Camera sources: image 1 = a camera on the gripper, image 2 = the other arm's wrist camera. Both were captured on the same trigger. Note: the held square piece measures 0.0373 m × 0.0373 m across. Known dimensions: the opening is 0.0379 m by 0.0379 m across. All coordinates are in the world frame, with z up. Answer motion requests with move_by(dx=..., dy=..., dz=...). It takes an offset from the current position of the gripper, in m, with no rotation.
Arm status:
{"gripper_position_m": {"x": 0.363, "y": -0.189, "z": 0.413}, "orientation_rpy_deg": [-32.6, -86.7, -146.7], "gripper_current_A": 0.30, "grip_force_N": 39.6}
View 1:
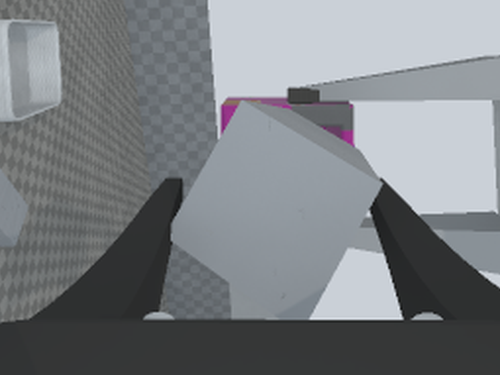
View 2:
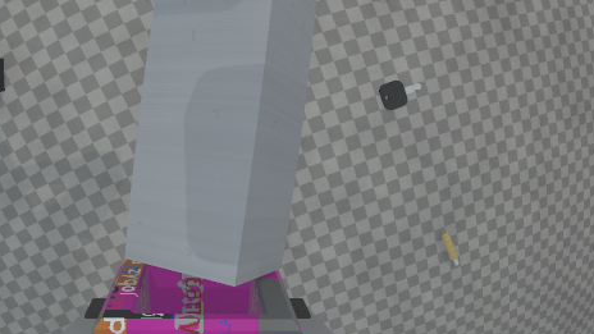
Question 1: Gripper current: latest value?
0.30 A
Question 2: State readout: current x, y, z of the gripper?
{"x": 0.363, "y": -0.189, "z": 0.413}
